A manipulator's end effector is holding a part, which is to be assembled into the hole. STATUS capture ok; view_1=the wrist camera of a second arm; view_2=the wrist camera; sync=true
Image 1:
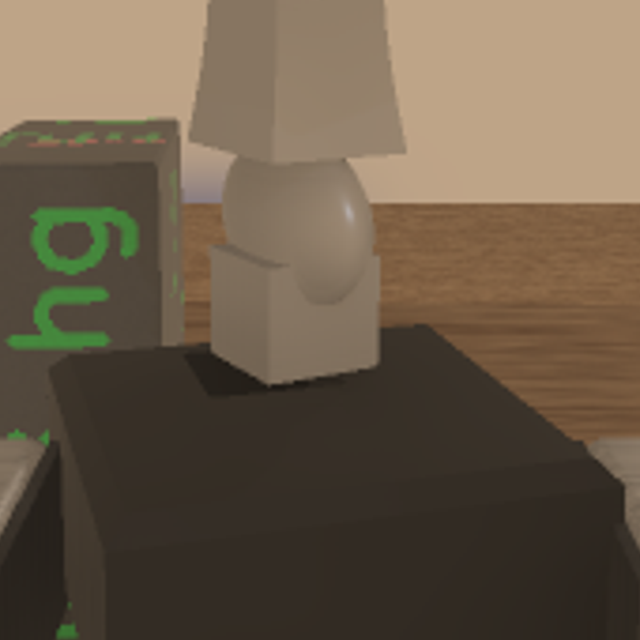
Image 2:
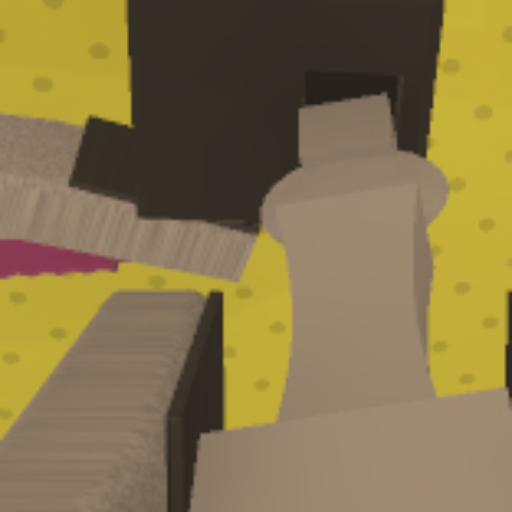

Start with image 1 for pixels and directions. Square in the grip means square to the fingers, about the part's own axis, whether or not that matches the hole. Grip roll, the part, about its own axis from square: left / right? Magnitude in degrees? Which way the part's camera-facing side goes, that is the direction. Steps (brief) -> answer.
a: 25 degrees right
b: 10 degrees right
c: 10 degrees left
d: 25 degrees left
Across its leading end, its midline runs from [240, 369] to [342, 352]
Square in the fingers, that would run from [237, 366] to [347, 355]
So it's rolled about 10° right
Answer: b
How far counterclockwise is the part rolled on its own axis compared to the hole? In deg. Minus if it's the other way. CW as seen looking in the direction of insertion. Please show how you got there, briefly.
Across its leading end, its midline runs from [240, 369] to [342, 352]
Matched to the hole, that would run from [235, 365] to [348, 356]
So it's rolled about 14° counterclockwise
Answer: 14
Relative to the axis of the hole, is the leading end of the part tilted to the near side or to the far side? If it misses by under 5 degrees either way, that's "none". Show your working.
Leading end at [293, 360]
20 mm back along its center line: [294, 112]
If it were straight, that would be at [293, 113]
The difference has a component of 1.4 px to the far side
At about 1.88 px/mm, that's 1.4 / 1.88 = 0.7 mm
Its back end leans asin(0.7 / 20) = 2° that way, so its leading end points to the near side
Answer: none
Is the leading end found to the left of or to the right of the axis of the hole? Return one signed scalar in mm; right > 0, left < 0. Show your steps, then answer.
Leading end at [293, 360], hole at [261, 368]
Gap along the axis ≈ 0.4 mm
Pushed straight in, it lands at [293, 365]
Its miss has a component of 31.1 px right
Scale that way ≈ 12.51 px/mm
Offset = 31.1 / 12.51 = 2.5 mm
Answer: 2.5
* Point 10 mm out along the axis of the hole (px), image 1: [261, 246]
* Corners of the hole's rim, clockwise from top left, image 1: [181, 353], [308, 342], [347, 384], [209, 398]
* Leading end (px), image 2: [351, 133]
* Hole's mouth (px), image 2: [351, 112]
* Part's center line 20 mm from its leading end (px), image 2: [357, 256]
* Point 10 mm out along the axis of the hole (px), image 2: [351, 168]
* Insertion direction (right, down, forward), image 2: [-0.02, -0.55, 0.84]
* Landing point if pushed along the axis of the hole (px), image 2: [351, 131]
